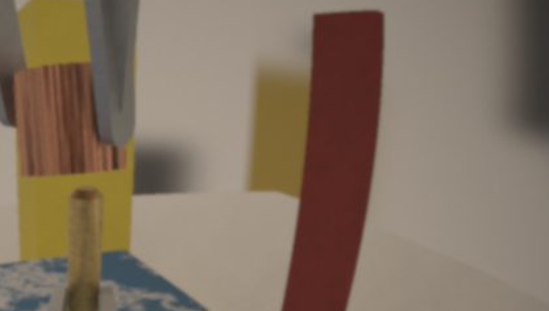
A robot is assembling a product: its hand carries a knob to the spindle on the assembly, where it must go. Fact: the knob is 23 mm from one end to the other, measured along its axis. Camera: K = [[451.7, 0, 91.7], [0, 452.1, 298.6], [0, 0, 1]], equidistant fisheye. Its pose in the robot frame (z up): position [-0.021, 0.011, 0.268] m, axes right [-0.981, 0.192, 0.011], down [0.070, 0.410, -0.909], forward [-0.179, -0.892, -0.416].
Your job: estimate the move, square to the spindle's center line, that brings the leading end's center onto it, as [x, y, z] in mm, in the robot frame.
[-3.6, -3.1, 0.2]
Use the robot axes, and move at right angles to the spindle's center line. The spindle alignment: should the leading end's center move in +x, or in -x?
-x
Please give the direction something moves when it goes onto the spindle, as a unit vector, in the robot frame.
[0.01, -0.07, -1.00]
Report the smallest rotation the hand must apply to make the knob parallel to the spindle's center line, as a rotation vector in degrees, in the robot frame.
[-8, -4, 0]
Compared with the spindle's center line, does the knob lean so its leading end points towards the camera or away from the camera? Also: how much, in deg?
Towards, 8°
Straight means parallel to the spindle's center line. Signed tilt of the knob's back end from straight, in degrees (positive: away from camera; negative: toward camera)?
+8°
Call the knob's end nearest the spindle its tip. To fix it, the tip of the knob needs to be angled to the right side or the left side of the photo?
It needs to be angled to the left side.
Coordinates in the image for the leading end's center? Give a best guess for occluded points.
(74, 170)
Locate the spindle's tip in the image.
(86, 187)
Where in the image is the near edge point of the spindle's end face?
(86, 190)
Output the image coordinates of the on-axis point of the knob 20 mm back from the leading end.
(67, 83)
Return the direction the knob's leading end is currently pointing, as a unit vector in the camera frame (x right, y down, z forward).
[0.07, 0.93, 0.36]
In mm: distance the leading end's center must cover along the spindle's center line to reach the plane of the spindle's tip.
5.1 mm
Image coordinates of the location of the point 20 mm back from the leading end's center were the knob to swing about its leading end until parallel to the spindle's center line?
(76, 83)
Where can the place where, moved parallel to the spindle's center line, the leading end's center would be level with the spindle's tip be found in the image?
(73, 191)
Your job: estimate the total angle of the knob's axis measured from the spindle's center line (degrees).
9°
